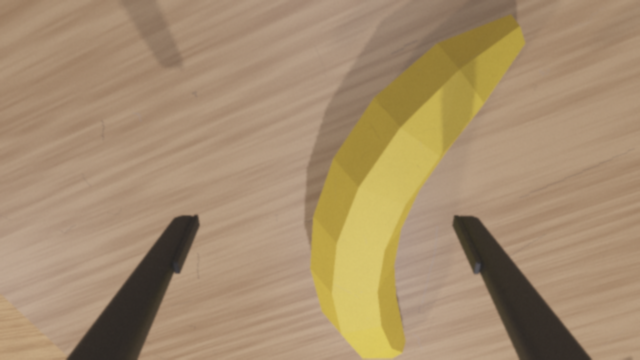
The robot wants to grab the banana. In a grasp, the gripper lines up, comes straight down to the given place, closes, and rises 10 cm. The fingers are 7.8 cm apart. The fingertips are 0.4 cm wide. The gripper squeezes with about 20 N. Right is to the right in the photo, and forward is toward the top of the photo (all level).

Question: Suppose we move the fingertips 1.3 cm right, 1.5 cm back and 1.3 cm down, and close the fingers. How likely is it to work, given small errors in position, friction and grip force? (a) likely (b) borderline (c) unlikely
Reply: b

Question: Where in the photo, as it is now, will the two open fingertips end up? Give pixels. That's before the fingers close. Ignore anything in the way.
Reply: [250, 233] and [473, 233]

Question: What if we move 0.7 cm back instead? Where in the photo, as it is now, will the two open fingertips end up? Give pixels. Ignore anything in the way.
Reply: [202, 237] and [449, 237]

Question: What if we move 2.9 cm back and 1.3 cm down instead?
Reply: [219, 264] and [431, 264]

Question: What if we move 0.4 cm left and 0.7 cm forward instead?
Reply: [183, 200] and [443, 200]

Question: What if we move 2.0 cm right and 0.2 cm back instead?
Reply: [265, 224] and [517, 224]

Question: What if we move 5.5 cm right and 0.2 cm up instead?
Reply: [377, 222] and [633, 222]

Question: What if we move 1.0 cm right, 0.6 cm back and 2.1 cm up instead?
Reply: [221, 282] and [506, 283]

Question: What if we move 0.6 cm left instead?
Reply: [181, 219] and [434, 219]
